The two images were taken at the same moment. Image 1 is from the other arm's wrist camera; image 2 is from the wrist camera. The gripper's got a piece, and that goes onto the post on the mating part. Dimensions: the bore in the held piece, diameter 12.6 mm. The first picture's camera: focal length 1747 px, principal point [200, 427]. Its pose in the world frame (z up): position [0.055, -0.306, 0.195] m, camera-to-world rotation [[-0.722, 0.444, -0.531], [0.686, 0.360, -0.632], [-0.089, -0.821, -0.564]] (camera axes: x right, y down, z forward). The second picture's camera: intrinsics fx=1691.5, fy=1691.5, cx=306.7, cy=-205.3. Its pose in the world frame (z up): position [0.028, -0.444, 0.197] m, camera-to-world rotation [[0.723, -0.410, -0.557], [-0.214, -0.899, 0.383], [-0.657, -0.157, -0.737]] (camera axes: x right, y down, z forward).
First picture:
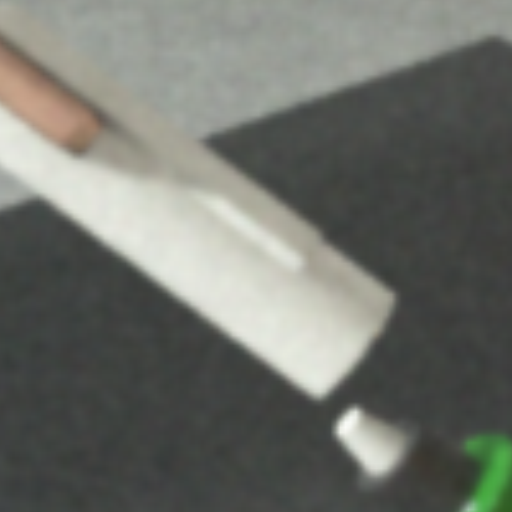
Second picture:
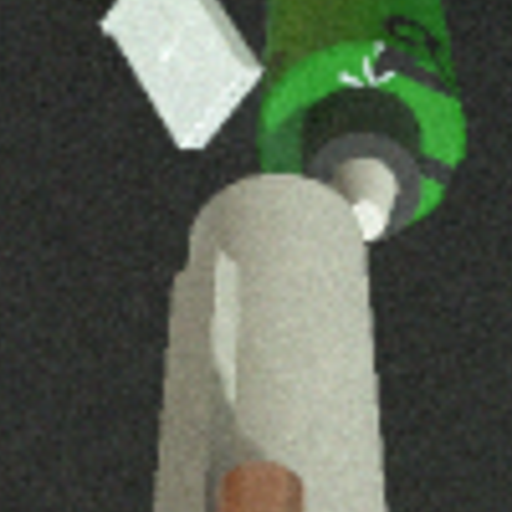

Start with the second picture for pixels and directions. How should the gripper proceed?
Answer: Tilt the piece's rear end 9° toward the viewer, pivoting on its leading end. Shift the piece 7 mm to the right. Then slide it straight on.
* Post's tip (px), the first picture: [347, 422]
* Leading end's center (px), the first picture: [356, 347]
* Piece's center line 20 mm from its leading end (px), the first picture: [215, 242]
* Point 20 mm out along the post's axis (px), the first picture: [214, 319]
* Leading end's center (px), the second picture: [277, 244]
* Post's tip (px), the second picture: [364, 221]
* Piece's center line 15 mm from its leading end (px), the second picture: [277, 370]
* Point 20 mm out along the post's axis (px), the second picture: [370, 347]
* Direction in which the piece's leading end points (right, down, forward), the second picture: [-0.02, -0.38, 0.92]
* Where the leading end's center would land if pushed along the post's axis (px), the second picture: [278, 216]
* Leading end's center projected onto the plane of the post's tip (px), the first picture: [389, 373]
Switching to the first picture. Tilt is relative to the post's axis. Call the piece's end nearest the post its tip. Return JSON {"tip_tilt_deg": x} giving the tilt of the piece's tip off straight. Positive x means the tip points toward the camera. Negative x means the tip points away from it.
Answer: {"tip_tilt_deg": 9}
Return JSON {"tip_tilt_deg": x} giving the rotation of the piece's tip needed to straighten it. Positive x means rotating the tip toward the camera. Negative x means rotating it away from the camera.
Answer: {"tip_tilt_deg": -9}
